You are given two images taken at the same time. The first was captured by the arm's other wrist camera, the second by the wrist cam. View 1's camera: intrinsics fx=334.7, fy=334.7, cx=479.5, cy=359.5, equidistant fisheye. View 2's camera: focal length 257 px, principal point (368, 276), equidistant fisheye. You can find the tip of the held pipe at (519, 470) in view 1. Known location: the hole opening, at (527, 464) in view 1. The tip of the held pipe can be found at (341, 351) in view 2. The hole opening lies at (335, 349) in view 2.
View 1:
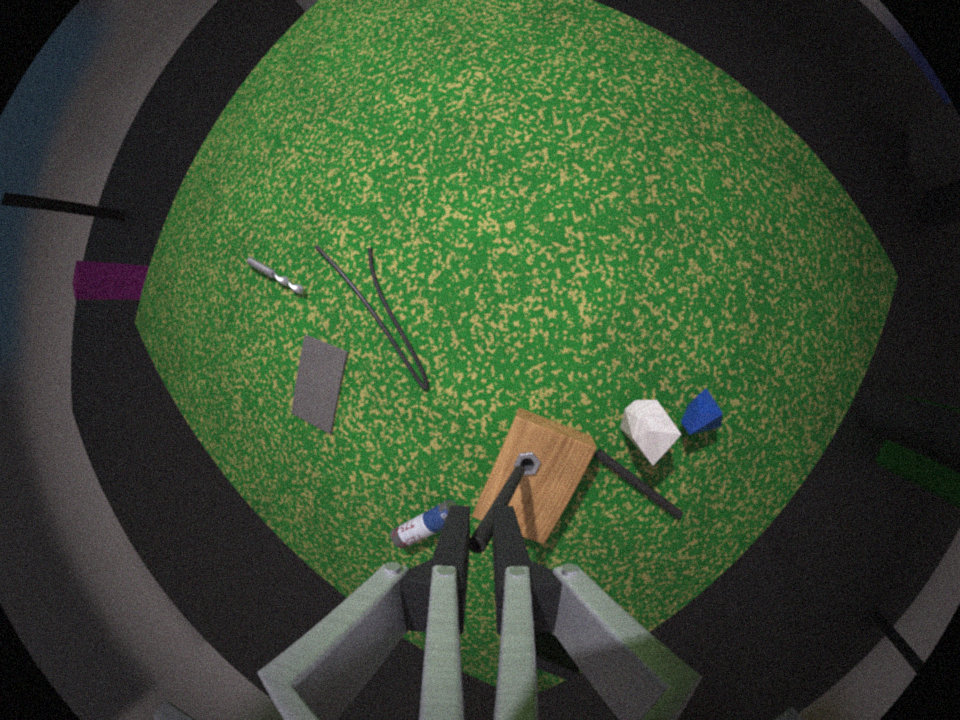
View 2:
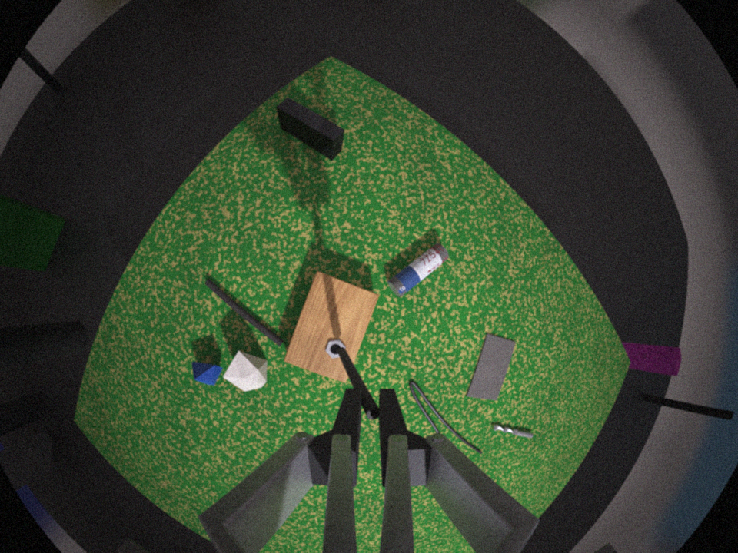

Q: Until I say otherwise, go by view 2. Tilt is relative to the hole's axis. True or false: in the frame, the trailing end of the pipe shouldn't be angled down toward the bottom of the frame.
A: True
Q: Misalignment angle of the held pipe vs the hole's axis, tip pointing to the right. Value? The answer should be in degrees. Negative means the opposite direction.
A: -5
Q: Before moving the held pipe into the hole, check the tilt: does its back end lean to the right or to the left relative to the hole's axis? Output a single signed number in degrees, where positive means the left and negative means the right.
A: -5
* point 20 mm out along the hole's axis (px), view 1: (525, 476)
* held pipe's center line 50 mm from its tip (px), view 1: (504, 497)
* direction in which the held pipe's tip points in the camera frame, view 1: [0.27, 0.02, 0.96]
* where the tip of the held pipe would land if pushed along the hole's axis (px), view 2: (340, 348)
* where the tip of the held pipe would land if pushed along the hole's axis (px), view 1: (520, 464)
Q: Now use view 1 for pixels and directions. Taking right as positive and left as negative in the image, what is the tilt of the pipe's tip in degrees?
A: 6°
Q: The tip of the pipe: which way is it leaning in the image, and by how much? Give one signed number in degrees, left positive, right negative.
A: -6°
